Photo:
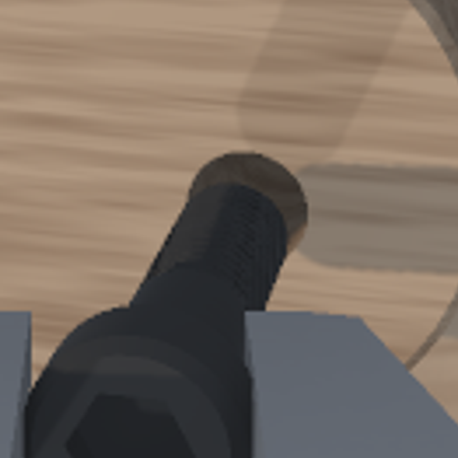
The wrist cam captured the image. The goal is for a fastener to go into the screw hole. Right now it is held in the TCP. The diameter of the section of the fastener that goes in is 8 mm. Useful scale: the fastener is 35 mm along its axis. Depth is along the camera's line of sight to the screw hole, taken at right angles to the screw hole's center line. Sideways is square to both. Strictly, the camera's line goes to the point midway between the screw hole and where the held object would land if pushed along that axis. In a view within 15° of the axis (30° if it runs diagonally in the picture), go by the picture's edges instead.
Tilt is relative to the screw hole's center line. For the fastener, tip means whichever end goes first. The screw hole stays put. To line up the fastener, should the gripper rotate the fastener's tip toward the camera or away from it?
Rotate the tip 4° toward the camera.
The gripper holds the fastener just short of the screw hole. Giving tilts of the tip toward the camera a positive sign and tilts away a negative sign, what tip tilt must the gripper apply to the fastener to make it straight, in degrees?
+4°
